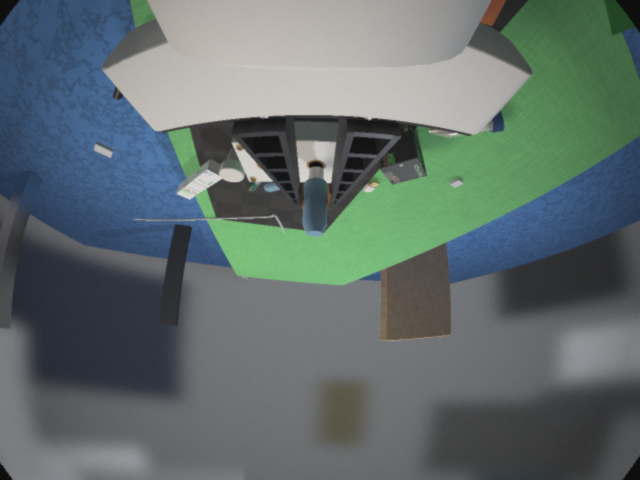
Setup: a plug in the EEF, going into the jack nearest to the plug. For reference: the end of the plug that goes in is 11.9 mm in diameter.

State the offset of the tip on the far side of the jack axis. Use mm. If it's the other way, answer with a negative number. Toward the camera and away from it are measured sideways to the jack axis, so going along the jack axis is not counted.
+0.5
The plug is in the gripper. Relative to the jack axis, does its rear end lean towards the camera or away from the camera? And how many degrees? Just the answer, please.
0 degrees
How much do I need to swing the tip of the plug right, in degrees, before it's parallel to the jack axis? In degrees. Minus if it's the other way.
+1
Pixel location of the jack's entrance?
(316, 165)
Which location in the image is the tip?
(316, 169)
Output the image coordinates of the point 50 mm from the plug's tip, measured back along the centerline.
(314, 226)
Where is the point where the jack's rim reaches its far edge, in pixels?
(315, 169)
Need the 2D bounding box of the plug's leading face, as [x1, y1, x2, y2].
[311, 166, 321, 172]
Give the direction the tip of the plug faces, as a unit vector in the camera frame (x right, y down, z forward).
[0.02, -0.95, 0.30]
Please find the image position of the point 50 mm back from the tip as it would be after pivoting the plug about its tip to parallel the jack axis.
(313, 226)
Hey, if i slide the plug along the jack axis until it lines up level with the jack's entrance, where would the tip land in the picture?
(316, 166)
